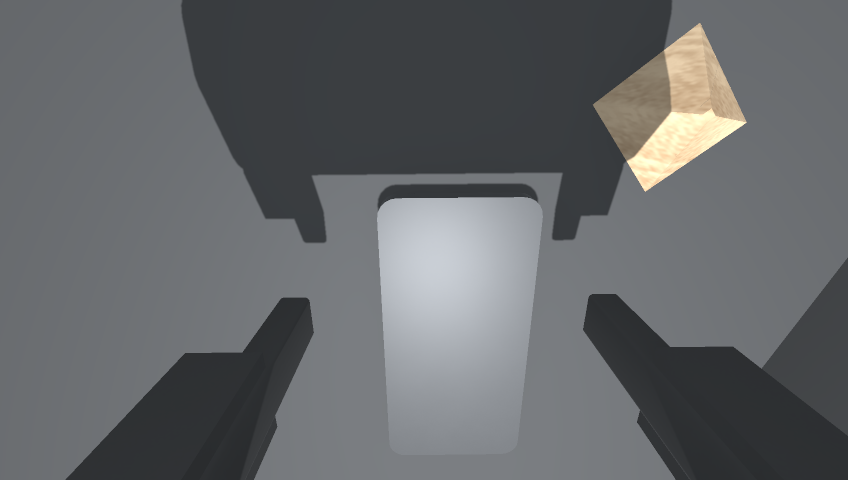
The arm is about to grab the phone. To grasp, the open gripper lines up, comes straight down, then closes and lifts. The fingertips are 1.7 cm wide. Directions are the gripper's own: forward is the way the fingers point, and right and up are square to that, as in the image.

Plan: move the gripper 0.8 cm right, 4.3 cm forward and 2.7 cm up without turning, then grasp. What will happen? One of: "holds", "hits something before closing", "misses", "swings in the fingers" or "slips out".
holds

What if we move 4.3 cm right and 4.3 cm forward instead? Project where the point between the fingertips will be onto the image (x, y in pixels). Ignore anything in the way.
[527, 266]
